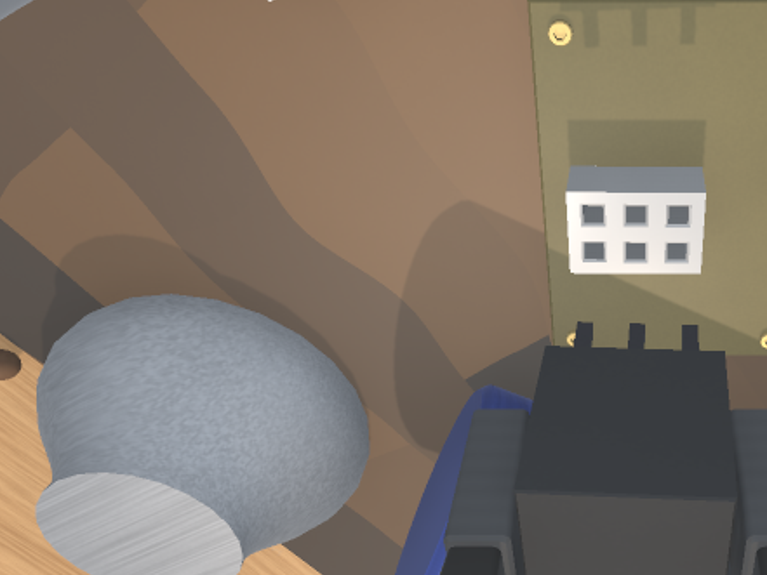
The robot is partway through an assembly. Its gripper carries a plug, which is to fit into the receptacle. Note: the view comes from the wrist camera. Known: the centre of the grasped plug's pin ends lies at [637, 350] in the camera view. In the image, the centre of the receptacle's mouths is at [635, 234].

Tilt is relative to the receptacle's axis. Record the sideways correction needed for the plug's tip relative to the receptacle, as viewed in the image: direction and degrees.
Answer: Left, 2°
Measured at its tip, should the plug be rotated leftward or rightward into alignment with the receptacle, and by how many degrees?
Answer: Leftward, 2°
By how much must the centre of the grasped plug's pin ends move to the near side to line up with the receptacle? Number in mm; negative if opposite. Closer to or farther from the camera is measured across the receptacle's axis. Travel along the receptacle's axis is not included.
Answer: 1.6
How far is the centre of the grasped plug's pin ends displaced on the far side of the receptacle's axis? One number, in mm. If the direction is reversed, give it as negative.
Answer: 1.6
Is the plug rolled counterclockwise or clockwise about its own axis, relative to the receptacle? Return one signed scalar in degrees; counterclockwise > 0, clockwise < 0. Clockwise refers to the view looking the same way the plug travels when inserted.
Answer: 0
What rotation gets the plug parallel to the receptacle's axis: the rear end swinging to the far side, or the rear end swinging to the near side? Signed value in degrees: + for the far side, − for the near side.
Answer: 0
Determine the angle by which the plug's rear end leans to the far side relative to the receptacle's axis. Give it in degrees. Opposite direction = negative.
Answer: 0
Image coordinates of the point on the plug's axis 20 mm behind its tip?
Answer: [631, 442]
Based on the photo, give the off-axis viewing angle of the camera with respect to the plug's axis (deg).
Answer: 39
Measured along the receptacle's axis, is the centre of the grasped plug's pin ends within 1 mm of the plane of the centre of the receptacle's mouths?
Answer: no
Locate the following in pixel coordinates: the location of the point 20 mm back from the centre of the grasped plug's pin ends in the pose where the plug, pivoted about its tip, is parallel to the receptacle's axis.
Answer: [637, 442]
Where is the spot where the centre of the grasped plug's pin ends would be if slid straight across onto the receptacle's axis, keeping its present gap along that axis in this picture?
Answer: [634, 341]
